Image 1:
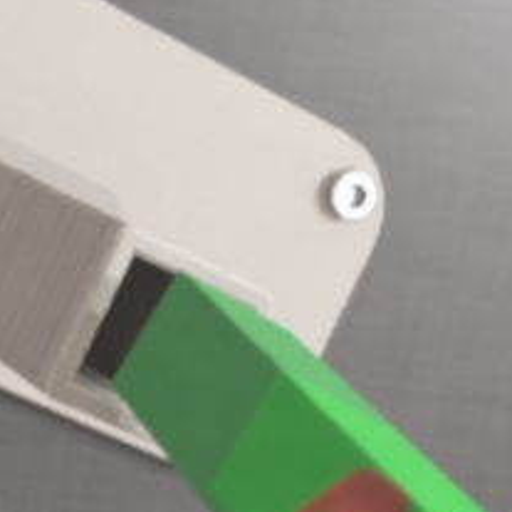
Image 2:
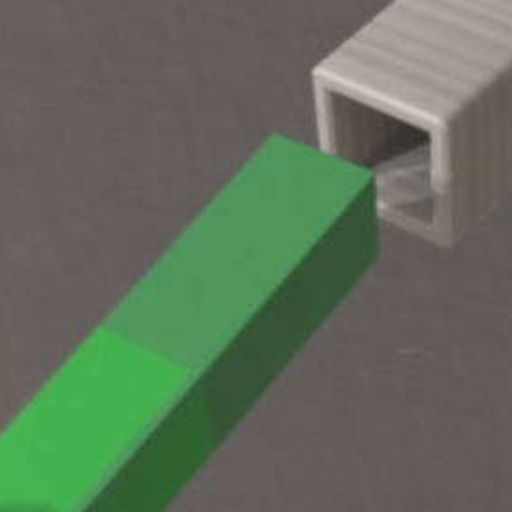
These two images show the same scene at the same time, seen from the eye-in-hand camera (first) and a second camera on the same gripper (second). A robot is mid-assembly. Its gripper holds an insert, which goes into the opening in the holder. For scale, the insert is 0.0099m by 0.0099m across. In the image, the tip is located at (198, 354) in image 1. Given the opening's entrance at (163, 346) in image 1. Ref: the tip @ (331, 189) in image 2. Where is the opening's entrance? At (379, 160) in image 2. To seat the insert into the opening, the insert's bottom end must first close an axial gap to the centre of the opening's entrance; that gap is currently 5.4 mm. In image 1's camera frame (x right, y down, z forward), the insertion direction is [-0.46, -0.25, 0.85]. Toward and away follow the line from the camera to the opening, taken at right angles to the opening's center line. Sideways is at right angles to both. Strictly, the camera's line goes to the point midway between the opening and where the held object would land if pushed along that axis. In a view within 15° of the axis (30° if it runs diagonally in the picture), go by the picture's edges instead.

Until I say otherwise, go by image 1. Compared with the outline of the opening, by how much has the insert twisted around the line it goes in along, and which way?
Clockwise, 3°.

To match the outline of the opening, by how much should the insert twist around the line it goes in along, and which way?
Anticlockwise, 3°.

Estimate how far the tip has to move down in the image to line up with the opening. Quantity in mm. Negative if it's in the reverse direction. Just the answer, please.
1

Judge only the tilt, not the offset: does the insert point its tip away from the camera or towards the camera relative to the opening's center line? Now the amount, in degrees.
Away, 2°

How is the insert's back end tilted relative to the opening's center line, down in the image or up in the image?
Down

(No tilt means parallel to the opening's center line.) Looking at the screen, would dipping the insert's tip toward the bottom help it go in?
Yes
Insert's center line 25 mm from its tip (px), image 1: (303, 468)
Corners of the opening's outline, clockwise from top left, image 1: (135, 254), (251, 310), (191, 434), (73, 382)
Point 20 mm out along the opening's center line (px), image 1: (265, 407)
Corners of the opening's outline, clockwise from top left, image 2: (327, 91), (427, 134), (431, 229), (336, 184)
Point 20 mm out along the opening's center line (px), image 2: (222, 299)
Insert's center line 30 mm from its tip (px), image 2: (118, 433)
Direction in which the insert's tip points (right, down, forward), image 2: [0.63, -0.70, 0.34]
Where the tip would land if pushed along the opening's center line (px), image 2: (372, 153)
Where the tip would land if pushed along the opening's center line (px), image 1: (172, 339)
